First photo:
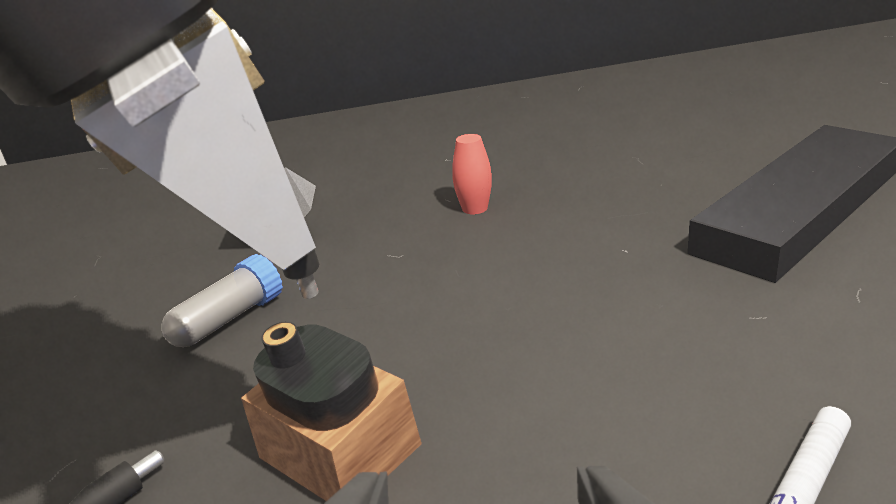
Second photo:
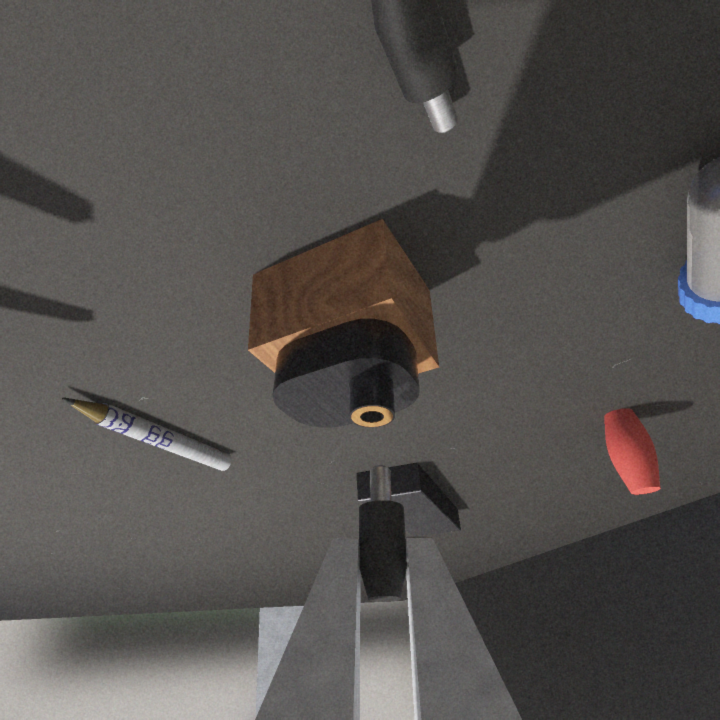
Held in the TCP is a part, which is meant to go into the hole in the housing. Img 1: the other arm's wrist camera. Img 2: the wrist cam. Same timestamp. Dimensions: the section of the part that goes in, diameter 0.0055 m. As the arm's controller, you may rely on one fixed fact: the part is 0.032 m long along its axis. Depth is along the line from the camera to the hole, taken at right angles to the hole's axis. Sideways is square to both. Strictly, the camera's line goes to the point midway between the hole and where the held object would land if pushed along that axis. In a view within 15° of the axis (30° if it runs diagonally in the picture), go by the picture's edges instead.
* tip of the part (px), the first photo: x=310, y=295
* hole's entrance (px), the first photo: x=279, y=333
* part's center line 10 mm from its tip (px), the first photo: x=302, y=270
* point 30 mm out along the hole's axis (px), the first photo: x=250, y=259
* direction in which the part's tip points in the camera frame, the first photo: [0.17, 0.82, 0.55]
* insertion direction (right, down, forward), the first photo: [0.17, 0.82, 0.55]
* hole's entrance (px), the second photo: x=372, y=416
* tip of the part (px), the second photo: x=379, y=467
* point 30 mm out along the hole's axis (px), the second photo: x=375, y=536
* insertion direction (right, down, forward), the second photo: [-0.01, -0.81, 0.59]
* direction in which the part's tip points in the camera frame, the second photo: [-0.01, -0.81, 0.59]
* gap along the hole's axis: 8.0 mm
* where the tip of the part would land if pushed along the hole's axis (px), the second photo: x=379, y=441
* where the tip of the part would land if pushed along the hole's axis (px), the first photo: x=317, y=314

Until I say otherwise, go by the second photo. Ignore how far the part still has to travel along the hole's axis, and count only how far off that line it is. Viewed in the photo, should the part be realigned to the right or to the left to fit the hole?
Left

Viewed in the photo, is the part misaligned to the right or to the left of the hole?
Right

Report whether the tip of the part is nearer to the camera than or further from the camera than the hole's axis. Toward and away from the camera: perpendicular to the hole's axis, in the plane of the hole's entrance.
further

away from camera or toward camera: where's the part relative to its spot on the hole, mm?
away from camera, 13.8 mm
